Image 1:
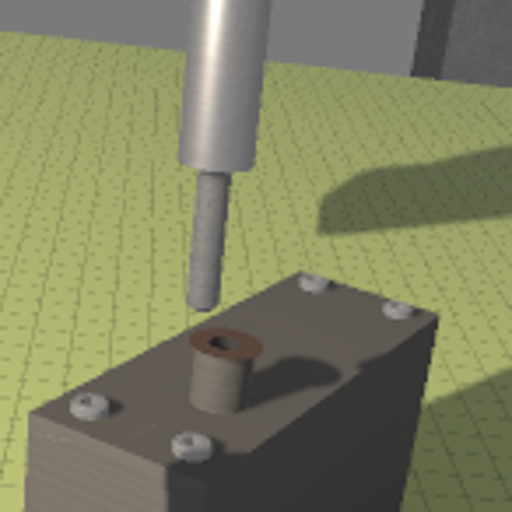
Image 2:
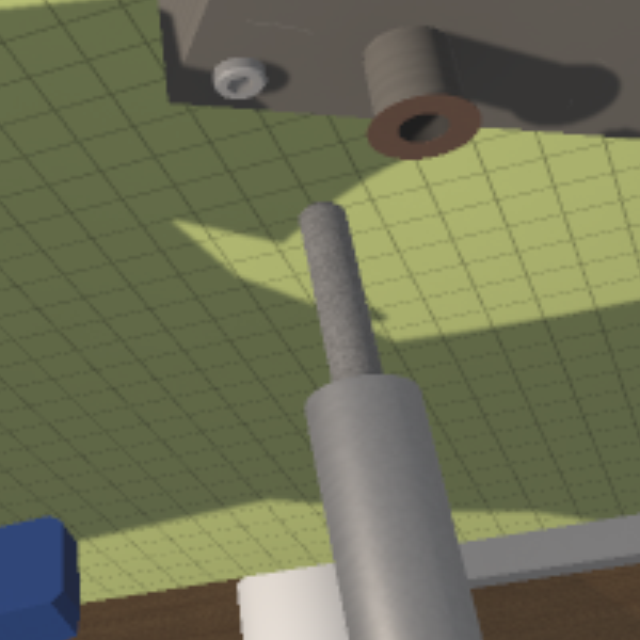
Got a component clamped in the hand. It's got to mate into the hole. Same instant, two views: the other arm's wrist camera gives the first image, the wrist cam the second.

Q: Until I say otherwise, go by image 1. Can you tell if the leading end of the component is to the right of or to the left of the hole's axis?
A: Left

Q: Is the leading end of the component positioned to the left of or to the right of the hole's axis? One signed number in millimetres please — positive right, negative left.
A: -3.6

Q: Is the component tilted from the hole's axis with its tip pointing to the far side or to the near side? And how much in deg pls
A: 2° to the near side

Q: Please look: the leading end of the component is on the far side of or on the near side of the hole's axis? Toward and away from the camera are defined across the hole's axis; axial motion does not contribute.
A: Near side

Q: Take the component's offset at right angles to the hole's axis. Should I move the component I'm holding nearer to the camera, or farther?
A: I should move it farther.

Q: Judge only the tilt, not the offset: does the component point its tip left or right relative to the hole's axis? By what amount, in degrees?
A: 1° right
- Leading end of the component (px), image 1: (201, 308)
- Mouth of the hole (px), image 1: (226, 343)
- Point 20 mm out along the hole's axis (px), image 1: (244, 198)
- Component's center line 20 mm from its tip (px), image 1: (217, 145)
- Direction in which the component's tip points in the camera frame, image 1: [-0.10, 0.91, 0.39]
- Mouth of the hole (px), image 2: (423, 127)
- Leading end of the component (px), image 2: (321, 210)
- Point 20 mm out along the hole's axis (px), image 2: (469, 329)
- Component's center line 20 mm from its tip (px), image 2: (368, 425)
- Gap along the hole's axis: 8.5 mm
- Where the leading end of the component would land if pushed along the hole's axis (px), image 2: (307, 129)
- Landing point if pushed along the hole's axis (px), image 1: (194, 370)
